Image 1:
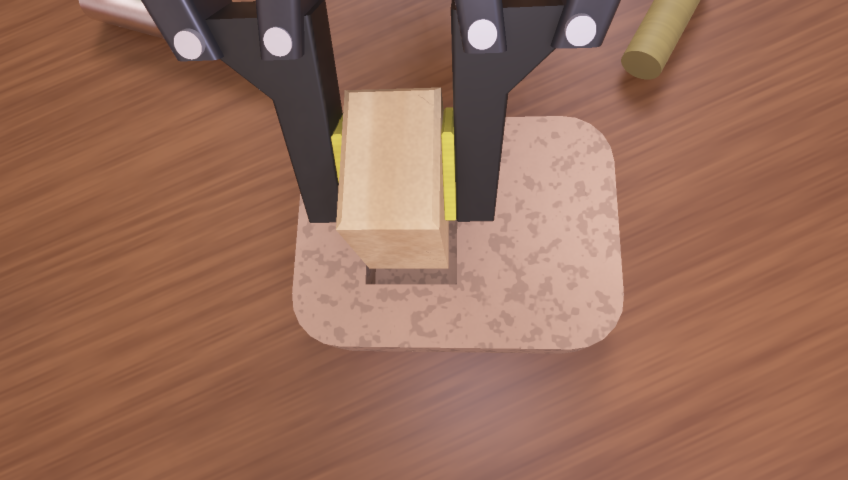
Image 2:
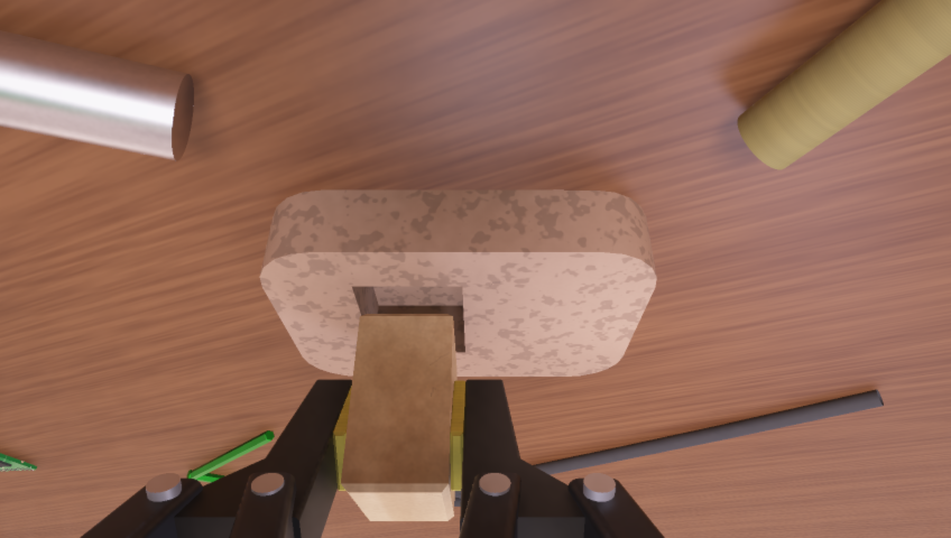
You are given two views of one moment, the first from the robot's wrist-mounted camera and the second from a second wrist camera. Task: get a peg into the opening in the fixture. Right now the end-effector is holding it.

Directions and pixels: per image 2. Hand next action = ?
It's lined up and straight, so slide it straight in.
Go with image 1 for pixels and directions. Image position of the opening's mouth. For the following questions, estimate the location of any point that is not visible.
[412, 222]
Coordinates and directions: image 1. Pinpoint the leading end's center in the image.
[410, 213]
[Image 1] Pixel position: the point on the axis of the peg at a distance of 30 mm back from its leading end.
[392, 162]
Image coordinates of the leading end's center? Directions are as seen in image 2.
[413, 341]
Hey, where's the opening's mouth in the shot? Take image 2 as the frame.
[414, 322]
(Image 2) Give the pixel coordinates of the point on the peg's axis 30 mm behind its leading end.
[403, 486]
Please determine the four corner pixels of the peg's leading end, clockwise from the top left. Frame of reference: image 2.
[367, 313], [447, 313], [451, 364], [383, 364]
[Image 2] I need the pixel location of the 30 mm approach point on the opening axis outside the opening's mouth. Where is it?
[405, 461]
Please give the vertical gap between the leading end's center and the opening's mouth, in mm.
4.7 mm
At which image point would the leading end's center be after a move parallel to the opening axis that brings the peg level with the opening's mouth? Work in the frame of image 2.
[414, 321]
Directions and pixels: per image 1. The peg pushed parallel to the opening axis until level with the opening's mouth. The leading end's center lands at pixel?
[413, 219]
